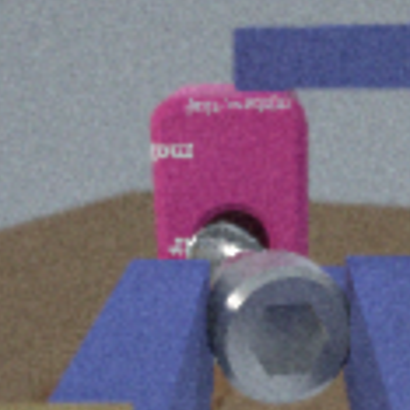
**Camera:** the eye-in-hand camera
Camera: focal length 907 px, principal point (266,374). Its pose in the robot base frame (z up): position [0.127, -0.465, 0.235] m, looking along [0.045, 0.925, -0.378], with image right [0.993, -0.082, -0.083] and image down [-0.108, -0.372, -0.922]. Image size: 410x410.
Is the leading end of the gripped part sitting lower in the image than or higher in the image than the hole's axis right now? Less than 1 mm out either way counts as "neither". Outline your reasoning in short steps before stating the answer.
Tip at (220,256), hole at (234,247)
Gap along the axis ≈ 4.5 mm
Pushed straight in, it lands at (222,249)
Its miss has a component of 2.6 px toward the bottom of the picture
Scale that way ≈ 5.62 px/mm
Offset = 2.6 / 5.62 = 0.5 mm
Final answer: neither
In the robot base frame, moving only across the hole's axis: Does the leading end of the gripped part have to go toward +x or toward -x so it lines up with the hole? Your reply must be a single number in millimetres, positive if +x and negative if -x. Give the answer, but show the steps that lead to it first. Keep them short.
Move to the right ≈ 2.1 mm, along [0.99, -0.09, -0.08]
Move toward the bottom of the picture ≈ -0.5 mm, along [-0.08, -0.01, -1.00]
x: 2.1 × 0.99 + -0.5 × -0.08 = 2.1 mm
Final answer: 2.1
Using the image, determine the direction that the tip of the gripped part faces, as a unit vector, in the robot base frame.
[-0.16, 0.99, 0.01]
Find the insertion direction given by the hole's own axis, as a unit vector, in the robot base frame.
[0.09, 1.00, -0.02]
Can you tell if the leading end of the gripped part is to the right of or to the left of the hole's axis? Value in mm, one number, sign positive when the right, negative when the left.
-2.1
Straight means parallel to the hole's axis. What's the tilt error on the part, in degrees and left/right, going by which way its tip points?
14° left
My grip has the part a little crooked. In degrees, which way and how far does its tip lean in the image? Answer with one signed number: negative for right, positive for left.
14°
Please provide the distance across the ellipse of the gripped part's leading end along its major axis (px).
68 px
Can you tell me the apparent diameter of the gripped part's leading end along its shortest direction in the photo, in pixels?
64 px
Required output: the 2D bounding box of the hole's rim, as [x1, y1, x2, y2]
[198, 211, 269, 281]
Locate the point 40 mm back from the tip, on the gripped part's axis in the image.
(279,328)
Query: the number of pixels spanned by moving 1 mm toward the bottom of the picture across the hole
5.6
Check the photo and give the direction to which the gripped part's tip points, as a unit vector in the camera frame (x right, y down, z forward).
[-0.24, -0.36, 0.90]
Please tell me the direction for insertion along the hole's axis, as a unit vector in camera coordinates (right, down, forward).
[0.01, -0.36, 0.93]
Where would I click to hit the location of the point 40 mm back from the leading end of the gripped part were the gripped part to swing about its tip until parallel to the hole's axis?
(204,331)
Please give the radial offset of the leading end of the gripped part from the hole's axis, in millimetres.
2.1 mm
